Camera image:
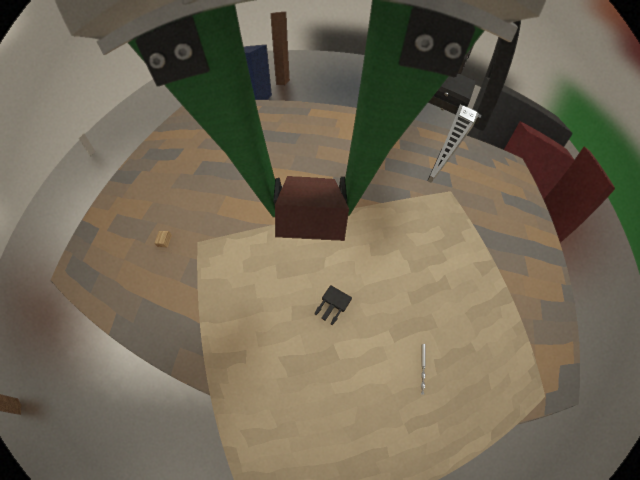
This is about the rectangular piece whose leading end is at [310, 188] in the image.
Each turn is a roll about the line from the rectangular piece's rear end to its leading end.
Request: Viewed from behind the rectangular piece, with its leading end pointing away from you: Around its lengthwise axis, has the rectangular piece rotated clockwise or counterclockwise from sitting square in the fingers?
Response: clockwise

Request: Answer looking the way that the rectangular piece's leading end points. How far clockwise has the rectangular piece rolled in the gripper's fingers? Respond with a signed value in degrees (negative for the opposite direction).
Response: 5.2

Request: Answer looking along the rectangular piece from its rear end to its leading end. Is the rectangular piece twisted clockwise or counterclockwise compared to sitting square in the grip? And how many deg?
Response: clockwise, 5.2°

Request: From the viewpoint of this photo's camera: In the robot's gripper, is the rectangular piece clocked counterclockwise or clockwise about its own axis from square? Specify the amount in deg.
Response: clockwise, 5.2°
